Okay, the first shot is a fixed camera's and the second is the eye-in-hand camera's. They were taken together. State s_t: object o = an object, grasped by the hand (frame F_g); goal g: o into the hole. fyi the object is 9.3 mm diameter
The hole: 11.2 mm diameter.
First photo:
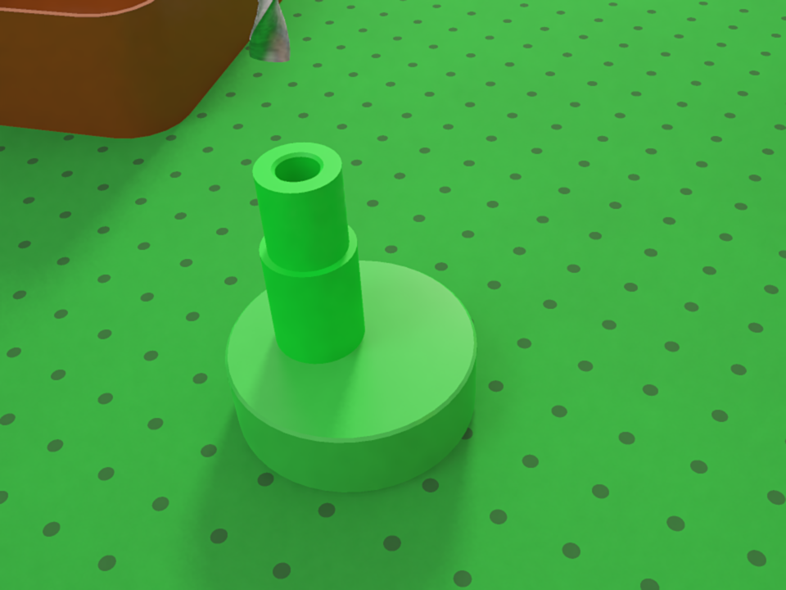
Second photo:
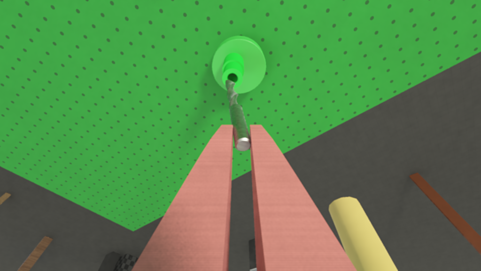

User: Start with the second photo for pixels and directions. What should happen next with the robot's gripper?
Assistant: Tilt the object's rear end 7 deg left, pivoting on its leading end. Shift the object 2.1 mm right and 5.7 mm away from the camera. Then push it straight in.
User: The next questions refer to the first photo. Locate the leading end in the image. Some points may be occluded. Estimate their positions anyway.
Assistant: [269, 57]
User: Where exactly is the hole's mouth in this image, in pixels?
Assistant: [297, 166]
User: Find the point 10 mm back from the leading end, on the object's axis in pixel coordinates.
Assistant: [268, 14]
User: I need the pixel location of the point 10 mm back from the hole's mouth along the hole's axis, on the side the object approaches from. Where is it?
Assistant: [292, 131]
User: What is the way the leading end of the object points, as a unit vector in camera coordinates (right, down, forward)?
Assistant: [-0.06, 0.77, 0.64]
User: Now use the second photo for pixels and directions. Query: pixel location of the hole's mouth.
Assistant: [232, 78]
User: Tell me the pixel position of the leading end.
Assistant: [230, 82]
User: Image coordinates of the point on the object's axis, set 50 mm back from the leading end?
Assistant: [235, 108]
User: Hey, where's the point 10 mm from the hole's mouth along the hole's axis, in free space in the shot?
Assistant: [232, 82]
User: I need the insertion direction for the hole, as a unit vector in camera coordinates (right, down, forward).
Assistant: [0.00, -0.58, 0.81]
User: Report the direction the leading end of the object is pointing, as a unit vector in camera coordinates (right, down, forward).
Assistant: [-0.12, -0.58, 0.81]
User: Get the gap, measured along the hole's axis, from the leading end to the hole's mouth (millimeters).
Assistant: 26.3 mm
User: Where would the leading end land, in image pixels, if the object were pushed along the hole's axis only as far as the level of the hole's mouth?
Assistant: [231, 73]
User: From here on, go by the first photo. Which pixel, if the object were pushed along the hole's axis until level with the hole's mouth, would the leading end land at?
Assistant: [284, 156]
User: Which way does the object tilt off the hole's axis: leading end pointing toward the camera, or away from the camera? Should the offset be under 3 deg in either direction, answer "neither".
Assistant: neither
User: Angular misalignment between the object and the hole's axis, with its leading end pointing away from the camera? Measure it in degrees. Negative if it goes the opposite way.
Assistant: -2
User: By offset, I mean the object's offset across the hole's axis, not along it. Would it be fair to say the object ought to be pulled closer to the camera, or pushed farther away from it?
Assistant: pulled
